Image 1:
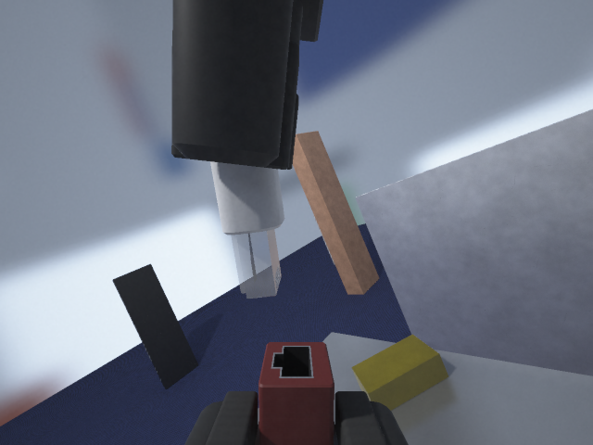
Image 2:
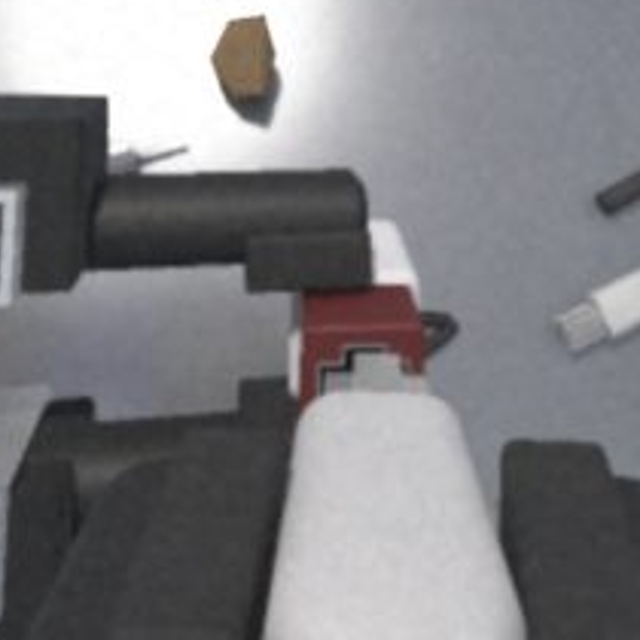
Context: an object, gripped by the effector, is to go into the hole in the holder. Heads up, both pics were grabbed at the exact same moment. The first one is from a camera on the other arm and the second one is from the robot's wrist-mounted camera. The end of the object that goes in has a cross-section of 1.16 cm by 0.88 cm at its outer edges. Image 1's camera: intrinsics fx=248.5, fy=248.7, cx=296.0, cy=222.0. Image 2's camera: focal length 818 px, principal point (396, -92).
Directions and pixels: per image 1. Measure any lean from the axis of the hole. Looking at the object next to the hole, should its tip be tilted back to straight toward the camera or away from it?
Its tip should be tilted back toward the camera.
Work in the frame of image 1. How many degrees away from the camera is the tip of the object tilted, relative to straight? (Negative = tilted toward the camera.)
3°
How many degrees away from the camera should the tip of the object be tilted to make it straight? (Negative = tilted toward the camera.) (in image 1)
-3°
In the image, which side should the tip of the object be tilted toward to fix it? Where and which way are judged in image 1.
Left
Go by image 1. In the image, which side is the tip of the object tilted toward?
Right
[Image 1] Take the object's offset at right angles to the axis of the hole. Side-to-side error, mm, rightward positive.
-7 mm
